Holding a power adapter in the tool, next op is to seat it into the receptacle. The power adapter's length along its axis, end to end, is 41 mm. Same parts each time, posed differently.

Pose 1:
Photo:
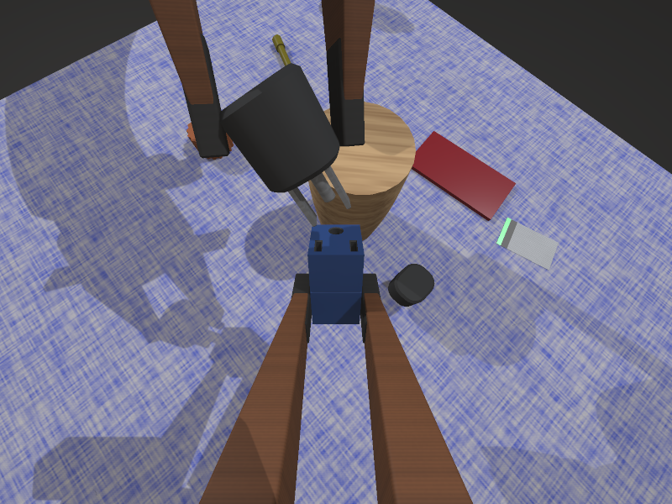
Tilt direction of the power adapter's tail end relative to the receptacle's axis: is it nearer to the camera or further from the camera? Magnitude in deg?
Nearer, 4 degrees
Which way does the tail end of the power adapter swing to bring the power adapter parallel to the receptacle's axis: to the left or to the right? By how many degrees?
Right, 29 degrees
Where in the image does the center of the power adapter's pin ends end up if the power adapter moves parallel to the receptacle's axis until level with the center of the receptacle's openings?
[331, 238]

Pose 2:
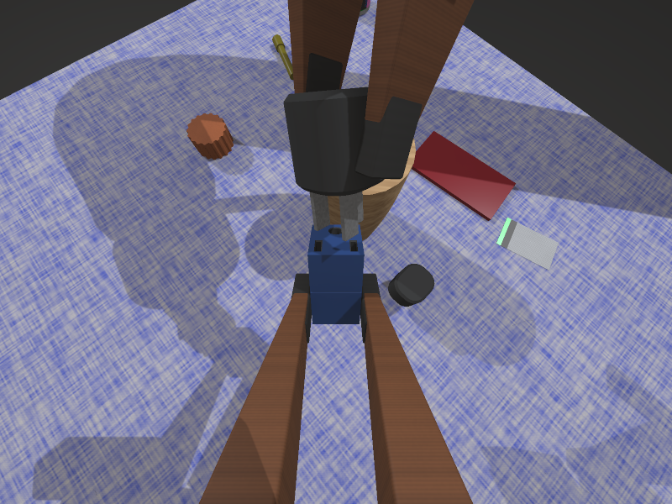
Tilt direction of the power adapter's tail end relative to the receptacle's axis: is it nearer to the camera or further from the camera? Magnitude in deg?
Further, 3 degrees
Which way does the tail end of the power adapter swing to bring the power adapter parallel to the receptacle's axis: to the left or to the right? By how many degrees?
Right, 5 degrees
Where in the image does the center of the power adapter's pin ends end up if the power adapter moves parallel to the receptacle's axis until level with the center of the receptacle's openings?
[345, 245]

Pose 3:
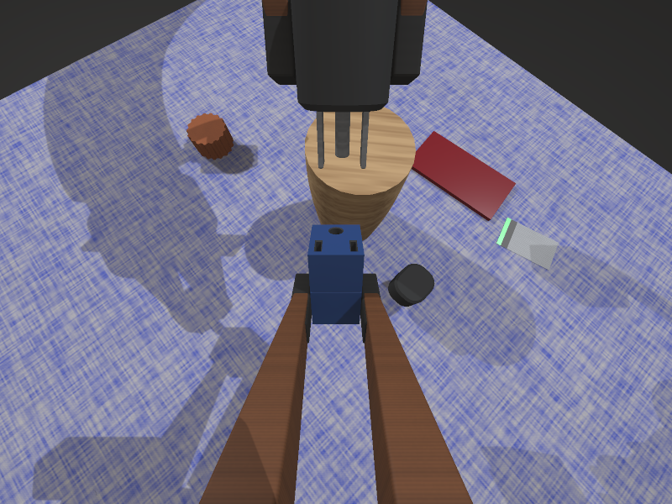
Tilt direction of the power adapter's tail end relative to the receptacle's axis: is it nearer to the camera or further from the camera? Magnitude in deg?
0 degrees
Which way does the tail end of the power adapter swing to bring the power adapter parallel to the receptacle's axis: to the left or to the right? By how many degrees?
0 degrees
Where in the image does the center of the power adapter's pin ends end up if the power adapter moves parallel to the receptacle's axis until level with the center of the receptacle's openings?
[341, 235]

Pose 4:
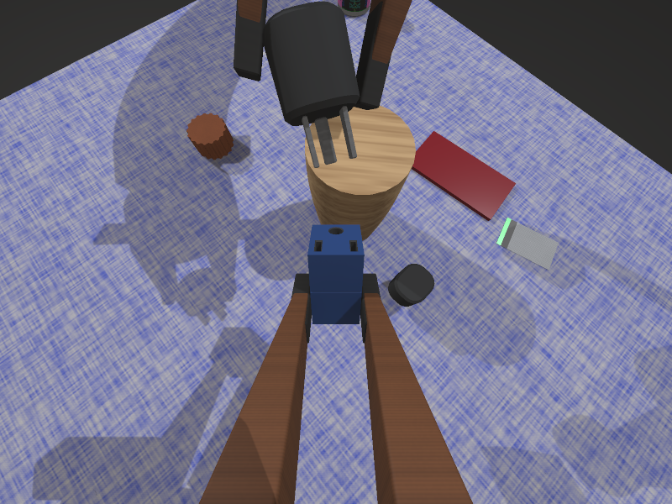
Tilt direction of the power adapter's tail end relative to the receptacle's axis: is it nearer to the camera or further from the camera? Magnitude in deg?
Further, 15 degrees
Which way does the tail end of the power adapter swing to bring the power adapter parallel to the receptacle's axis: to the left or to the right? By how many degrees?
Right, 14 degrees
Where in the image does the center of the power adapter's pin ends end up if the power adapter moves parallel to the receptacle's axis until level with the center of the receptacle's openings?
[333, 225]

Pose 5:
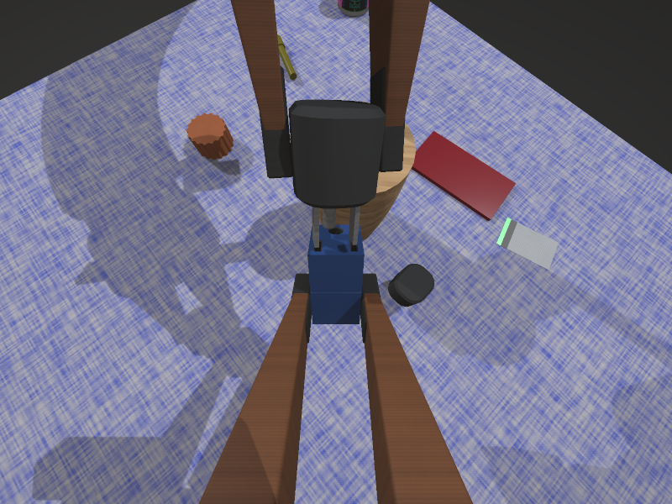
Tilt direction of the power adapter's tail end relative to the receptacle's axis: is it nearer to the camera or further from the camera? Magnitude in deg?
0 degrees
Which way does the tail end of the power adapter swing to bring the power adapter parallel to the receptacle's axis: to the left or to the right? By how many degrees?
Left, 2 degrees
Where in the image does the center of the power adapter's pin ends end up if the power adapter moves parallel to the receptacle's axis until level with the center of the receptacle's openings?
[331, 244]

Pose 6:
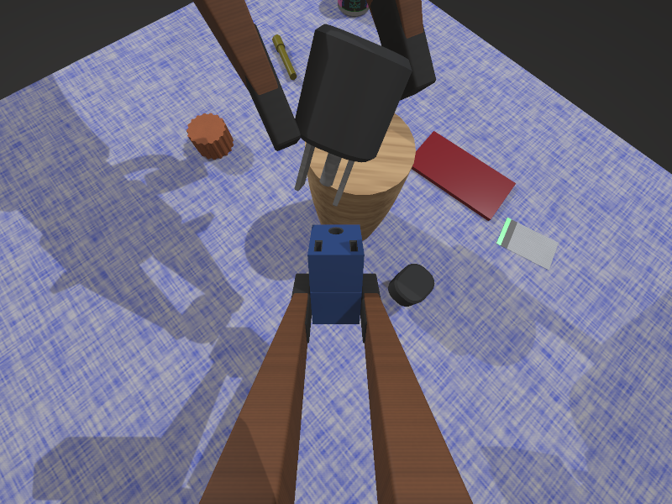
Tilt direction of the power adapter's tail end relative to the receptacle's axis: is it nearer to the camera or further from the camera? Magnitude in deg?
Nearer, 3 degrees
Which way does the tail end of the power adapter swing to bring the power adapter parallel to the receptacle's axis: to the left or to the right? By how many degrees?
Left, 19 degrees
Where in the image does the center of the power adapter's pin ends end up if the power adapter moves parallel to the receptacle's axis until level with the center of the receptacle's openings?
[323, 238]

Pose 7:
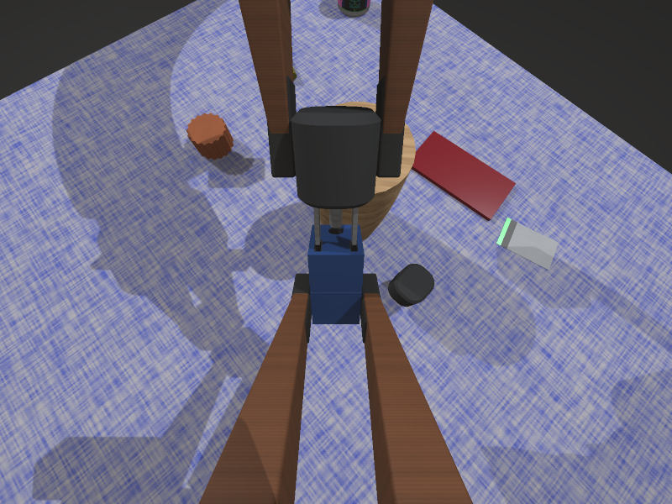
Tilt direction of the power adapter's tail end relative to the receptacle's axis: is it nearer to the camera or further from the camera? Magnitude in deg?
0 degrees
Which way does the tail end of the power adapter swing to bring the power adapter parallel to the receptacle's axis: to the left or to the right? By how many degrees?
0 degrees
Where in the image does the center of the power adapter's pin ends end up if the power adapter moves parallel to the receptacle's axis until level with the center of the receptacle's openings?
[335, 238]

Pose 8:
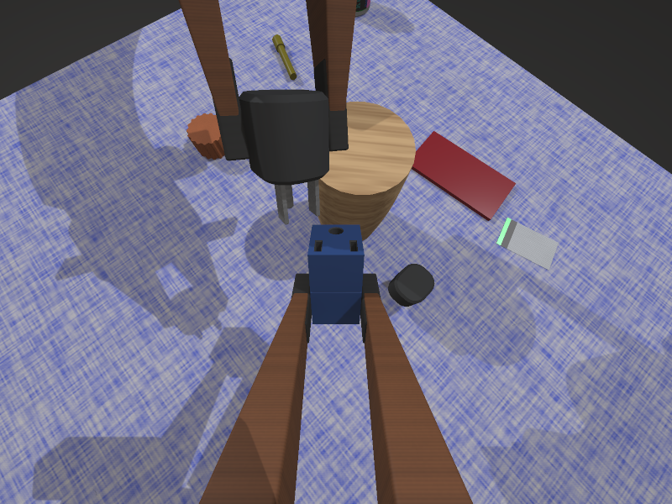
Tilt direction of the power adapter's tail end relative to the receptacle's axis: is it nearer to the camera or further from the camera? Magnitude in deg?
0 degrees
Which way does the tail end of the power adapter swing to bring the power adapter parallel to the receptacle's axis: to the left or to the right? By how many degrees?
0 degrees
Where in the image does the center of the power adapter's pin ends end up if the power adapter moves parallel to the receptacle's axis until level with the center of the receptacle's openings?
[295, 226]
